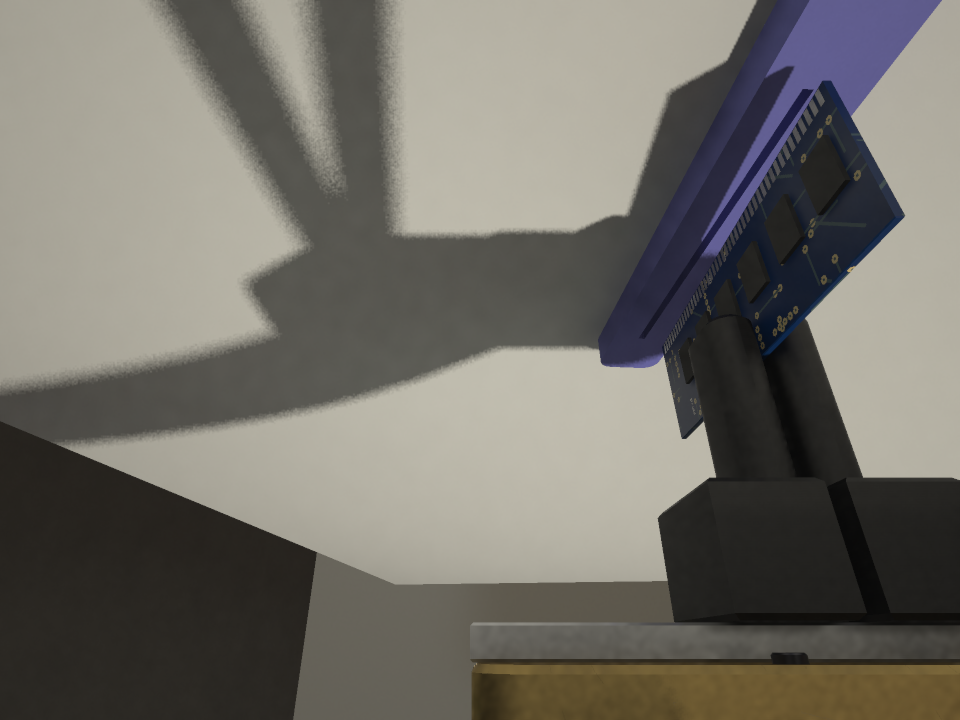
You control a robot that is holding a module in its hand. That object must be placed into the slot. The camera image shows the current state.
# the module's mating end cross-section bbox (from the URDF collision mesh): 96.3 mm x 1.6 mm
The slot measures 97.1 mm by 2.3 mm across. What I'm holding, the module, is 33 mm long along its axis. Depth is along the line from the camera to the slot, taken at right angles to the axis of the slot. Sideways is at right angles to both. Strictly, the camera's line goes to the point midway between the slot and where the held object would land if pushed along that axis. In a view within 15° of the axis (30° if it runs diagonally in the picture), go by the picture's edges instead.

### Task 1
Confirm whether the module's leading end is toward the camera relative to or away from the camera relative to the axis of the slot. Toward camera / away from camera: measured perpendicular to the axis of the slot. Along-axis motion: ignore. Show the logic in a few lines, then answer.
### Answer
Leading end at (720, 253), slot at (700, 249)
Gap along the axis ≈ 7.6 mm
Pushed straight in, it lands at (714, 232)
Its miss has a component of 12.9 px toward the camera
Scale that way ≈ 2.23 px/mm
Offset = 12.9 / 2.23 = 5.8 mm
=> toward
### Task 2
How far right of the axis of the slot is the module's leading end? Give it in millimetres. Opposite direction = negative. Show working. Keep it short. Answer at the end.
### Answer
Leading end at (720, 253), slot at (700, 249)
Gap along the axis ≈ 7.6 mm
Pushed straight in, it lands at (714, 232)
Its miss has a component of 17.4 px right
Scale that way ≈ 4.03 px/mm
Offset = 17.4 / 4.03 = 4.3 mm
=> 4.3
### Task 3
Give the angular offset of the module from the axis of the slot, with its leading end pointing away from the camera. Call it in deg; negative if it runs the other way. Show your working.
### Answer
Leading end at (720, 253)
10 mm back along its center line: (729, 284)
If it were straight, that would be at (729, 284)
The difference has a component of 0.2 px away from the camera
At about 2.15 px/mm, that's 0.2 / 2.15 = 0.1 mm
Its tail end leans asin(0.1 / 10) = 1° that way, so its leading end points toward the camera
=> -1
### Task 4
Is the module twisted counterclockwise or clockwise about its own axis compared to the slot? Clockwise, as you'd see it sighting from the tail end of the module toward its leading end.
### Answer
counterclockwise
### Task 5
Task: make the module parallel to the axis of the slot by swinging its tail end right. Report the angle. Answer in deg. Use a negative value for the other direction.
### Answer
-1
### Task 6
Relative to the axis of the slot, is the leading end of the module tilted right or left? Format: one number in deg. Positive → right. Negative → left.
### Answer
-1
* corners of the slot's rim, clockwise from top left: (797, 97), (808, 97), (646, 336), (640, 335)
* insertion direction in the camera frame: [0.00, -0.88, 0.48]
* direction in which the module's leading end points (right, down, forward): [-0.02, -0.88, 0.48]
